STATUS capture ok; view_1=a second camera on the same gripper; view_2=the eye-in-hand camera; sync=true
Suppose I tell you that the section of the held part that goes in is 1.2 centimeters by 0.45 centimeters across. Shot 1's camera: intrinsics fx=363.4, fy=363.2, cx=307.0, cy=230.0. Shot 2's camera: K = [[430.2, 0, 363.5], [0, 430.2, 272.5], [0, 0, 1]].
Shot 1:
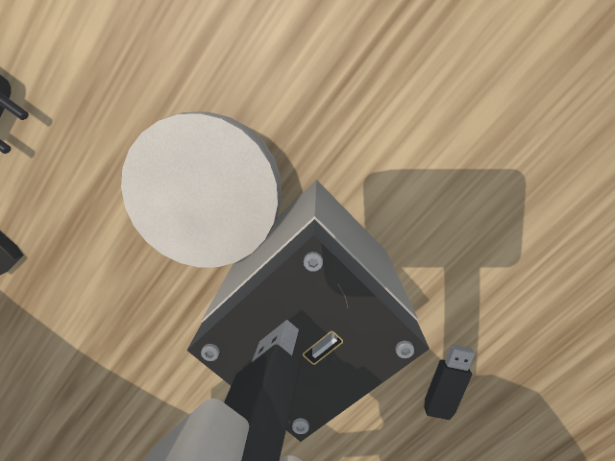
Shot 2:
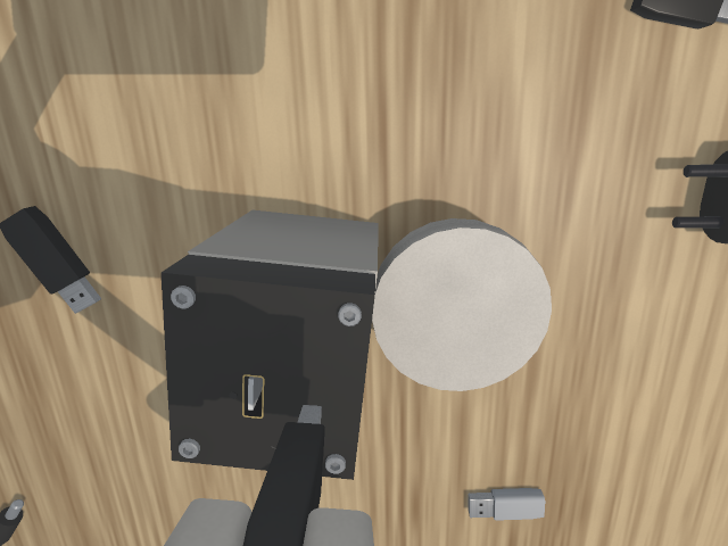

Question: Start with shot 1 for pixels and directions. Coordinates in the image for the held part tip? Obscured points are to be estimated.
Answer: (278, 335)

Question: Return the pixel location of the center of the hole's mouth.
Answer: (322, 348)

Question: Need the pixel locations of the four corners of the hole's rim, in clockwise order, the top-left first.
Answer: (303, 354), (331, 331), (342, 341), (313, 363)

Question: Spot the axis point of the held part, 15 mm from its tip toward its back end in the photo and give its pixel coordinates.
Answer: (264, 377)

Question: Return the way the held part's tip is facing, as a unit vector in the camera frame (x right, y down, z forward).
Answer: [0.15, -0.42, 0.90]

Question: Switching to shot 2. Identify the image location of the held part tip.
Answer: (311, 428)

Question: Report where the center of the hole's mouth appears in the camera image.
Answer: (253, 396)

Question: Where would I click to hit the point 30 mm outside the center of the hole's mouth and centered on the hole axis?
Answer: (210, 487)

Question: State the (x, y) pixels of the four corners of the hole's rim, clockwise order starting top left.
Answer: (244, 375), (262, 377), (261, 417), (243, 415)

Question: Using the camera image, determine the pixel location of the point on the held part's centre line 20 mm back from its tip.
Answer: (297, 482)

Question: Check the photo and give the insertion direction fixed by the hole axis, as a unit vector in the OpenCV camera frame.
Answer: [0.03, -0.32, 0.95]

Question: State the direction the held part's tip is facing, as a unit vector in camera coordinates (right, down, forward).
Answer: [0.01, -0.16, 0.99]

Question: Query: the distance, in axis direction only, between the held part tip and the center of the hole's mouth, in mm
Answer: 10.6

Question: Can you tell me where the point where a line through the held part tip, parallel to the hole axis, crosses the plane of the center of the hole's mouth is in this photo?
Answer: (317, 401)

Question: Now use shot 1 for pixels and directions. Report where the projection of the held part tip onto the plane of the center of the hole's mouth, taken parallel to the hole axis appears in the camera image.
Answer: (282, 314)

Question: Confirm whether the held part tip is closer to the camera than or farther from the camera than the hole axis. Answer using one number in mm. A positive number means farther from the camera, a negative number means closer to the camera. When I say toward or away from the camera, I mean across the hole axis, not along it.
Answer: -10.8

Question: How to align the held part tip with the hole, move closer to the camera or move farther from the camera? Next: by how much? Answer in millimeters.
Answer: 10.8 mm farther

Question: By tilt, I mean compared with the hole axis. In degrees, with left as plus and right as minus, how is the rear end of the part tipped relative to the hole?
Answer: +6°

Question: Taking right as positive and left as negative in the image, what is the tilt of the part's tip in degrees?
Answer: 6°

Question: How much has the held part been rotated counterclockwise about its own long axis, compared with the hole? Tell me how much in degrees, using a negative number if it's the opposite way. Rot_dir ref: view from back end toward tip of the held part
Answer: 2

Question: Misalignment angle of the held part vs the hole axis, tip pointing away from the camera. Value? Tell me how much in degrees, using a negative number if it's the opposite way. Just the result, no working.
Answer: -7

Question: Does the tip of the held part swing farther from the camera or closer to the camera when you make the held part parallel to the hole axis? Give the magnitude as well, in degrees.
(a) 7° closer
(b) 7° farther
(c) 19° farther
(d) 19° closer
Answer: b
